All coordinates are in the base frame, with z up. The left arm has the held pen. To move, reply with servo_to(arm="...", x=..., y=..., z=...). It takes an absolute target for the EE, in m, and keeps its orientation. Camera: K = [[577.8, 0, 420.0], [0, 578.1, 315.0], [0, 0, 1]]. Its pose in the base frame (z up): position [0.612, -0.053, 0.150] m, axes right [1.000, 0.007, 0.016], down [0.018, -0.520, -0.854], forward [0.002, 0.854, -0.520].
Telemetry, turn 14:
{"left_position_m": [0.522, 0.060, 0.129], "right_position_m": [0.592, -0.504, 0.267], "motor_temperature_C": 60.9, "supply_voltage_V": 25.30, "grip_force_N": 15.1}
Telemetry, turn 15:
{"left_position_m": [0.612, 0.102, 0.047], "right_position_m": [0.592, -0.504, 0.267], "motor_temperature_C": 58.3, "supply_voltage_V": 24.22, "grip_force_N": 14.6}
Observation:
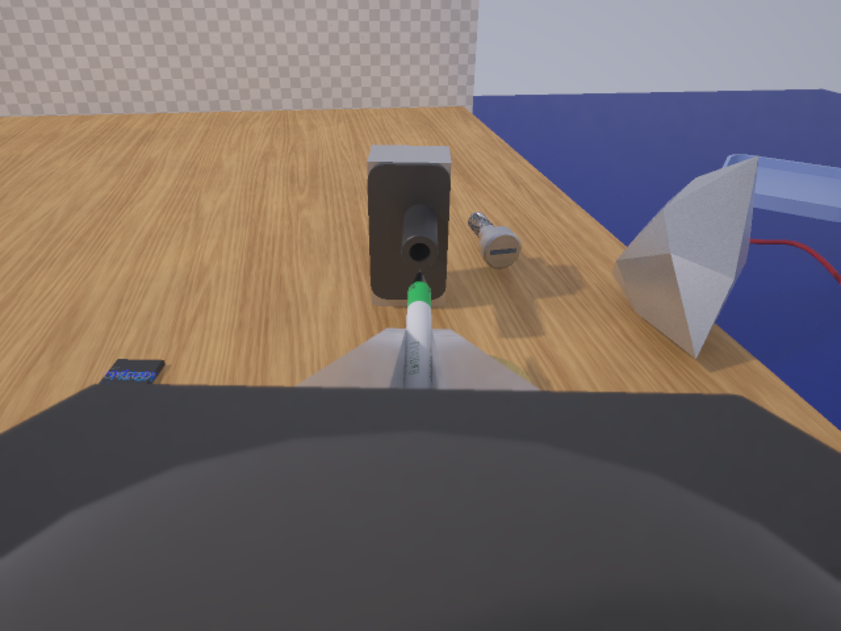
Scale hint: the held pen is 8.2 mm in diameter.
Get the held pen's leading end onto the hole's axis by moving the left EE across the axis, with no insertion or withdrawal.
servo_to(arm="left", x=0.612, y=0.102, z=0.047)
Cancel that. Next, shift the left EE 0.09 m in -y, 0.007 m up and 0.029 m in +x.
servo_to(arm="left", x=0.641, y=0.012, z=0.054)
